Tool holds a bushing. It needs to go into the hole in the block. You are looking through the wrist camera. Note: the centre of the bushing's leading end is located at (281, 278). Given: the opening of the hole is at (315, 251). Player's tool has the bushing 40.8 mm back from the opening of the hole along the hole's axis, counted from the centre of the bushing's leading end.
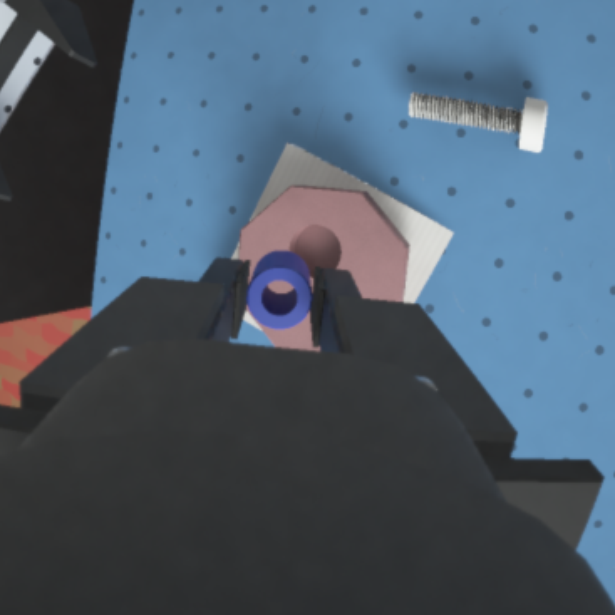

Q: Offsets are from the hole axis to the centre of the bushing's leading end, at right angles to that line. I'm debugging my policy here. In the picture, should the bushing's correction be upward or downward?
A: Upward

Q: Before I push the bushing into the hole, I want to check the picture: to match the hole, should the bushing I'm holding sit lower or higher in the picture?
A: higher

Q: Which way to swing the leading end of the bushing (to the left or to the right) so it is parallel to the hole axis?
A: Right

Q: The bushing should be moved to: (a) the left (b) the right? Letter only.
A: b

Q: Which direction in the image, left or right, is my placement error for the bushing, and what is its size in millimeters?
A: Left, 3.9 mm
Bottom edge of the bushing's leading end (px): (281, 305)
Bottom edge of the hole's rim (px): (314, 278)
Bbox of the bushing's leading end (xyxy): [252, 250, 309, 305]
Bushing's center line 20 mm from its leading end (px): (280, 290)
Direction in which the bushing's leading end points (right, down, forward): [0.06, -0.25, 0.97]
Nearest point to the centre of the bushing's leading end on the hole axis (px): (291, 264)
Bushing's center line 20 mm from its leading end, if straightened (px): (265, 287)
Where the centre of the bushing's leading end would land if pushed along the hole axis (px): (306, 263)
